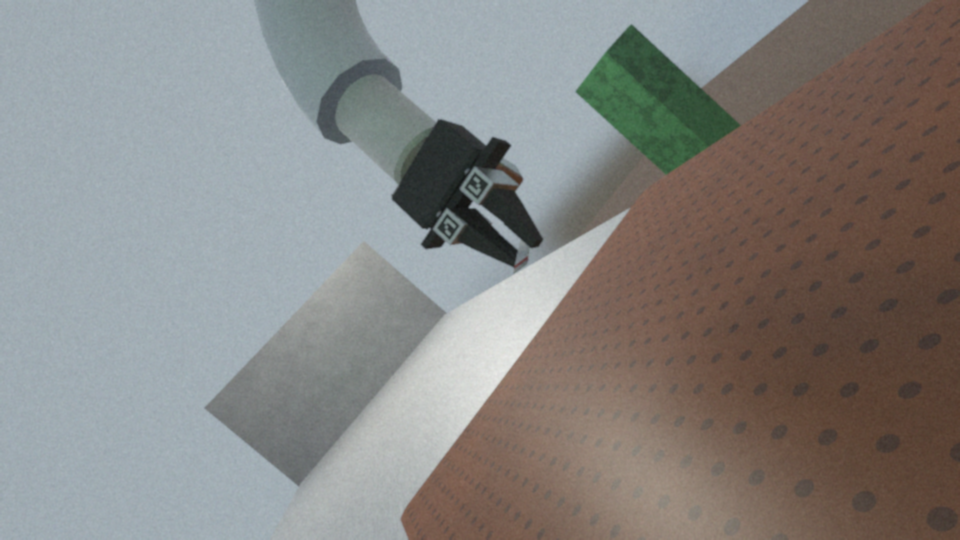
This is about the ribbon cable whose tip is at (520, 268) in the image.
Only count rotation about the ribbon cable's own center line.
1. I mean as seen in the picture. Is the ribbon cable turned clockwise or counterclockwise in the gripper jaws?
Clockwise
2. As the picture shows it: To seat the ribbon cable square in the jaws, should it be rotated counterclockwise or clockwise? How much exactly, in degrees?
Counterclockwise, 14 degrees
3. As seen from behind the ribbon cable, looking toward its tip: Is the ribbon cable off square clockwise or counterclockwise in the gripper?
Counterclockwise
